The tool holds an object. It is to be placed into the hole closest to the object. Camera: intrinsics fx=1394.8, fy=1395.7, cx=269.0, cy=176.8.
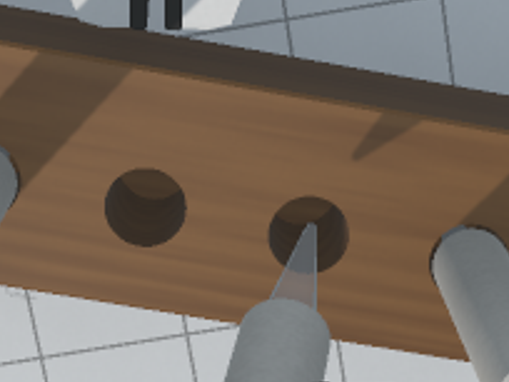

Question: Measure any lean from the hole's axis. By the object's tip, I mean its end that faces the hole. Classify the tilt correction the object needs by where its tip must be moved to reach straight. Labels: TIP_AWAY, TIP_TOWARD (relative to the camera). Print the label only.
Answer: TIP_AWAY
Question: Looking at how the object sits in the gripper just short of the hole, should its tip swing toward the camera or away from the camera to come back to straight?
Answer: Its tip should swing 11° away from the camera.
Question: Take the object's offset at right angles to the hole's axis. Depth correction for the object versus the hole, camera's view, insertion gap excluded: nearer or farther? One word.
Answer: farther
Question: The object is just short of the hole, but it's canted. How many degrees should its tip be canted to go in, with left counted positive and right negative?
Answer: +12°
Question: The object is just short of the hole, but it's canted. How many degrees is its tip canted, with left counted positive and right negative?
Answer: -12°
